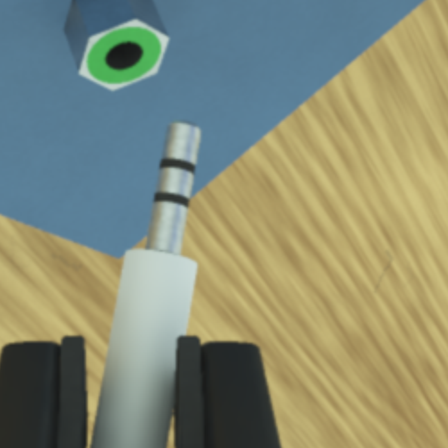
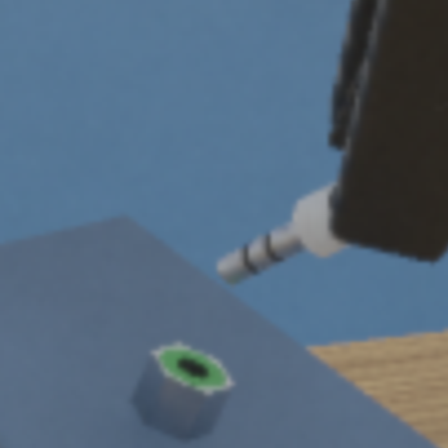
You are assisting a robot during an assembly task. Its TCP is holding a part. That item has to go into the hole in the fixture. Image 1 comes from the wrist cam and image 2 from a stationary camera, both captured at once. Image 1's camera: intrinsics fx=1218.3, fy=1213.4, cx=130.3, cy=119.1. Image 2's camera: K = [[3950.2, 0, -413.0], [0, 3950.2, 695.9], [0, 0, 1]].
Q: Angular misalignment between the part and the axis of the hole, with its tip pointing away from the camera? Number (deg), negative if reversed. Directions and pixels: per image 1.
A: -19

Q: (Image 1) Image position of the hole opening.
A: [124, 55]

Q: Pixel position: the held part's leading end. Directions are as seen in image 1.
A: [184, 124]

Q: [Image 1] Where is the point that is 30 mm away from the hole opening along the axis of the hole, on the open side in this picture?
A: [211, 279]

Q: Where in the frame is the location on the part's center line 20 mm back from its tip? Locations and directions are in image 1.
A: [150, 319]

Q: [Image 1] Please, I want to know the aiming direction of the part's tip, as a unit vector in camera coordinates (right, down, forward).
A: [0.18, -0.94, 0.30]

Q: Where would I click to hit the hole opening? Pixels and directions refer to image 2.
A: [193, 368]

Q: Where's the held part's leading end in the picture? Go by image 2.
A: [225, 273]

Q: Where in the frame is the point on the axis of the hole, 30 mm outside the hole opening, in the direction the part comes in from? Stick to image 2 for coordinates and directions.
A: [292, 150]

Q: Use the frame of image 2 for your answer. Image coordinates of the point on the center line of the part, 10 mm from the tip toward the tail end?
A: [288, 241]

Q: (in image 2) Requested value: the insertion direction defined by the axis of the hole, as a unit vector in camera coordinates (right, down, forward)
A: [-0.29, 0.78, 0.56]

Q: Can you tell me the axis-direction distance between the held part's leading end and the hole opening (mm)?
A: 11.4

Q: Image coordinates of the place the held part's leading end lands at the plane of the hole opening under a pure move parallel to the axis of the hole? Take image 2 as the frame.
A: [188, 353]

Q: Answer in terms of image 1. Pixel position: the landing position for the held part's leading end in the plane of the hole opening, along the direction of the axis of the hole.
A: [153, 48]

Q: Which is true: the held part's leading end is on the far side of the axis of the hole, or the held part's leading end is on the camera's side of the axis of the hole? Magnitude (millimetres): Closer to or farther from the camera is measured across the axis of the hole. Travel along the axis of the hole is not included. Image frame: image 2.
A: 3.0 mm to the far side

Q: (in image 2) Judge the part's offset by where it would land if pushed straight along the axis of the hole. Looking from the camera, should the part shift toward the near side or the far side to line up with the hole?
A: Near side
